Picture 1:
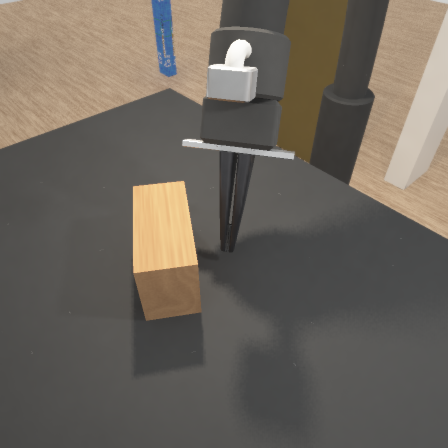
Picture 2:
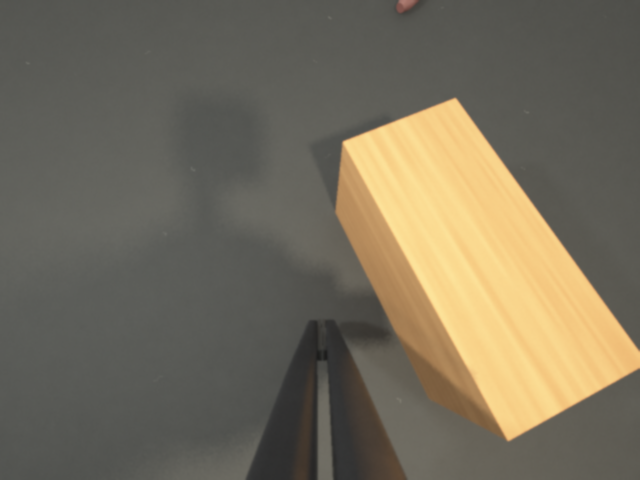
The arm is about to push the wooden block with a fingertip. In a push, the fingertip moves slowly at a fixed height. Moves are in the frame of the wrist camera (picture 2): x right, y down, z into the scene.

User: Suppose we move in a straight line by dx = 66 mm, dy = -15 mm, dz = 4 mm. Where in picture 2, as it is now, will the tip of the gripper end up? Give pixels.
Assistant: [447, 293]

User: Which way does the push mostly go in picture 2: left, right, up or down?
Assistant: right

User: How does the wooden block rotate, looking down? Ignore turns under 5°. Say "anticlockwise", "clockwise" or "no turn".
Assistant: anticlockwise

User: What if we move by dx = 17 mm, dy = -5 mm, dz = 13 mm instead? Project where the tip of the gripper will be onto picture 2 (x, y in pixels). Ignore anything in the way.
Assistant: [352, 307]
